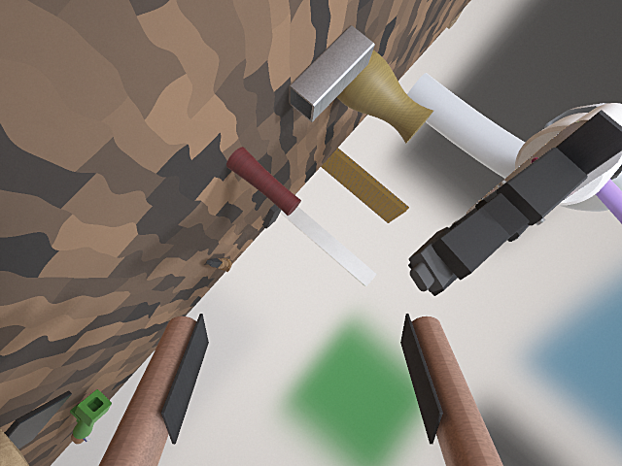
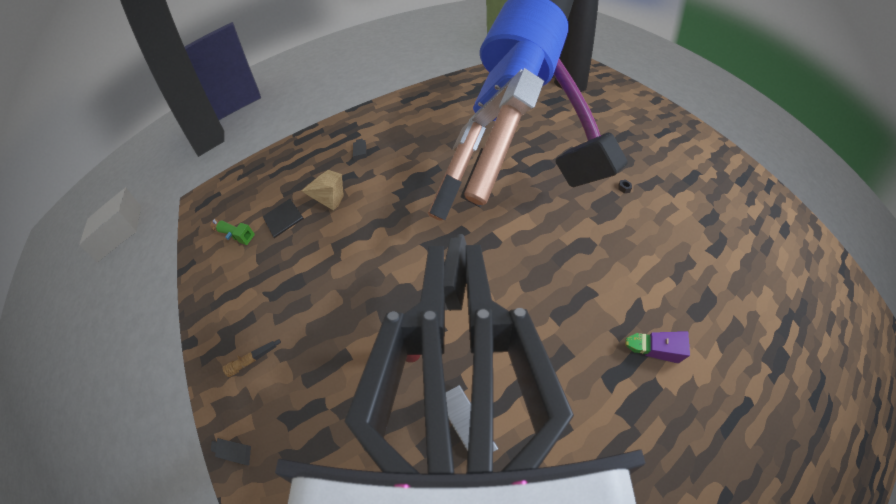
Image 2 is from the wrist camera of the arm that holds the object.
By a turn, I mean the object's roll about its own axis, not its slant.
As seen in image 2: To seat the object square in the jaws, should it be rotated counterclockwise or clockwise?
Clockwise
